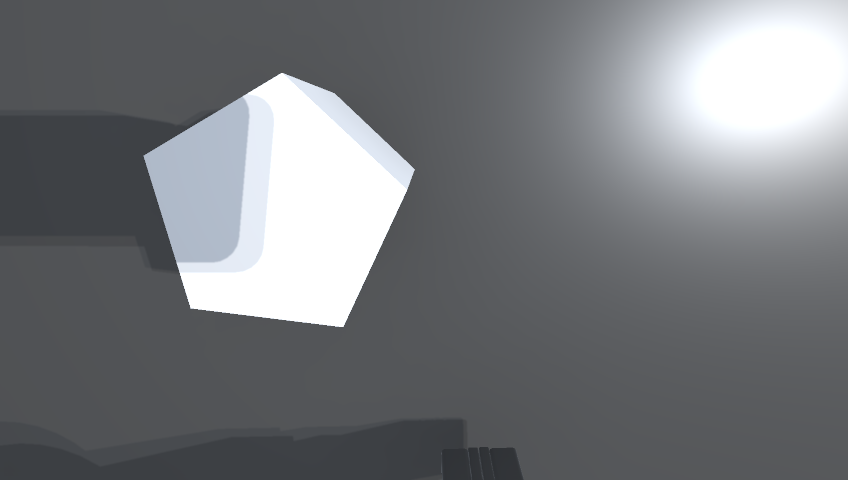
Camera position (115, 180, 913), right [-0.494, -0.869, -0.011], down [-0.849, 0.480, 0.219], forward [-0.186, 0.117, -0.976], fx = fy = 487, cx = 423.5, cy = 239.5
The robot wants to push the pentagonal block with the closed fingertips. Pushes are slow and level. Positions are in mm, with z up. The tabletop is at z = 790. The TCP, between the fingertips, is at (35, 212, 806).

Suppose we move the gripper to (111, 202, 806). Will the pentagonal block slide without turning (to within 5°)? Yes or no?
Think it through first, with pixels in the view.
The push goes from (478, 476) to (355, 198).
In the view, it goes mostly up.
The center of mass is at (305, 197). Projected to the push's height, it's at (312, 193).
The push's line passes right of the center of mass.
Pushing up, right of the center of mass, turns it counterclockwise.
Answer: No
